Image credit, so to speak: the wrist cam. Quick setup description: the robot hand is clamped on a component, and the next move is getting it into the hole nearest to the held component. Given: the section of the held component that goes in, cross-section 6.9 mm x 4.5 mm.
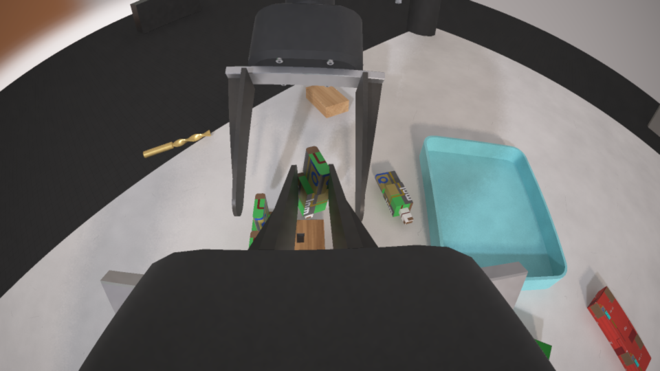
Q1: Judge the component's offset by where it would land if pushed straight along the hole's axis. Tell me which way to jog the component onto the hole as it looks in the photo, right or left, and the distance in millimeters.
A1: Left, 6 millimeters
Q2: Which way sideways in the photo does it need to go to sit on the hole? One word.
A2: left
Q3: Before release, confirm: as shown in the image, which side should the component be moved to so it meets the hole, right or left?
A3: Left
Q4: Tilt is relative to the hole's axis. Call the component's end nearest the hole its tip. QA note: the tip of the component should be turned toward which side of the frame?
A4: Right
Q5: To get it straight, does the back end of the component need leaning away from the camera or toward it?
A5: Away from the camera
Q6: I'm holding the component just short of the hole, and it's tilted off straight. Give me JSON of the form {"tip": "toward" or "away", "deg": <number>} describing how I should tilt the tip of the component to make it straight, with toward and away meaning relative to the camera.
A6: {"tip": "toward", "deg": 4}
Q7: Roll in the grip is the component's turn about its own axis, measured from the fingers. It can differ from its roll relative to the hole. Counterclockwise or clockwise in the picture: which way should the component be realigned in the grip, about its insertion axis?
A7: clockwise
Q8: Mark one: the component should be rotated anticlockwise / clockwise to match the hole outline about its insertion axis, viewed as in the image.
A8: clockwise
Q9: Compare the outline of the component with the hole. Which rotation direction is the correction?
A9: Clockwise
